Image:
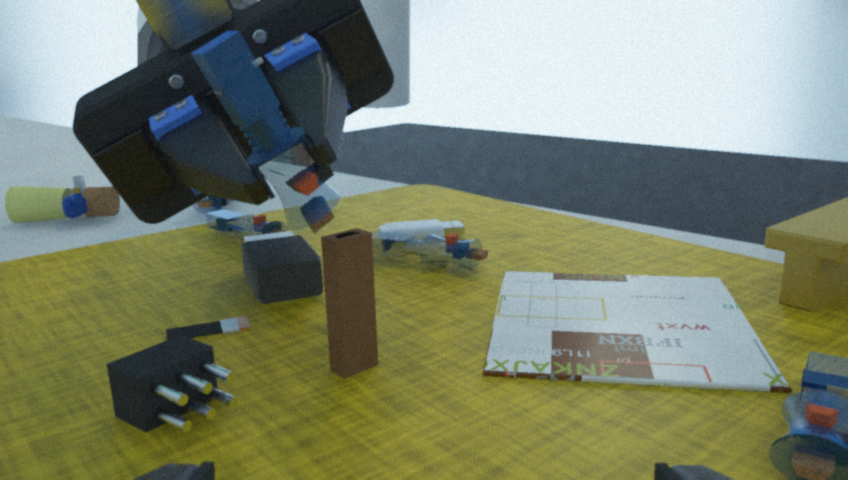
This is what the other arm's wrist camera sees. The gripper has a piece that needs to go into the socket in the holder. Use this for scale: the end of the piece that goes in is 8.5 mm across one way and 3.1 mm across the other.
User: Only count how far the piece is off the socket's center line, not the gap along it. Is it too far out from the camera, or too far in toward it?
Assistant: Too far in toward the camera, 5.4 mm.

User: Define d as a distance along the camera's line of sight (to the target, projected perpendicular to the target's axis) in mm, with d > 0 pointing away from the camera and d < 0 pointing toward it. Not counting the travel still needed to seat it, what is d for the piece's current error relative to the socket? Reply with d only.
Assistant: -5.4

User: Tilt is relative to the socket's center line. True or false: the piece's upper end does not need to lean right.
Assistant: false

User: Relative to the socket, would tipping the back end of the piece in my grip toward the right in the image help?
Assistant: Yes

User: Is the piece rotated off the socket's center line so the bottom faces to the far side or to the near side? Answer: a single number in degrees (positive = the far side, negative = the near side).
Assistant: 15

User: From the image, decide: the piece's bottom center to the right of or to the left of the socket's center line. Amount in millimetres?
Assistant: 7.3 mm left

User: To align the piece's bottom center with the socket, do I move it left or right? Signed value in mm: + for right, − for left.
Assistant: 7.3

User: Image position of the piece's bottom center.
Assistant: (322, 224)

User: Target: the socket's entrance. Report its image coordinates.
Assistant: (346, 234)

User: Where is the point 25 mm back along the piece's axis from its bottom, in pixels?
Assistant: (282, 157)

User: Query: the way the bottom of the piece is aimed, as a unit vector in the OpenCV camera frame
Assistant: [0.38, 0.76, 0.53]

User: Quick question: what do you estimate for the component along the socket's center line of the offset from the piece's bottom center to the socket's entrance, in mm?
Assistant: 5.0

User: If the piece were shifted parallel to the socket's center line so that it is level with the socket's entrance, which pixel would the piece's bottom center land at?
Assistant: (323, 240)
